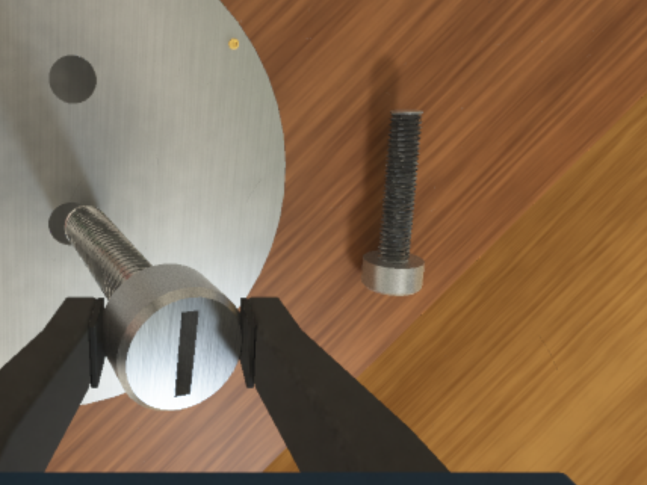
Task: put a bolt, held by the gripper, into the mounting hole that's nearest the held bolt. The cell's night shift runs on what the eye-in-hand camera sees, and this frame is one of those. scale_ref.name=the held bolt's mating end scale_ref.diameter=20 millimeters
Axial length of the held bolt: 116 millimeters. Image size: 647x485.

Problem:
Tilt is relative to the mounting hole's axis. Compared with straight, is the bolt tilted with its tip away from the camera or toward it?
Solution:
It's tilted with its tip toward the camera.
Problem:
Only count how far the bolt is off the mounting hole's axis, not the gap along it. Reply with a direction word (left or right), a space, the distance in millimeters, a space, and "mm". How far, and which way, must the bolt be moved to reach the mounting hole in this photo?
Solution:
left 5.9 mm
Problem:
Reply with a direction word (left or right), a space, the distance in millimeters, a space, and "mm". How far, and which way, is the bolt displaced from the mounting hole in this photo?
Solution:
right 5.9 mm
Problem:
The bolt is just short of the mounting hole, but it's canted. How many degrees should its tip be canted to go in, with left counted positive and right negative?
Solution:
-6°
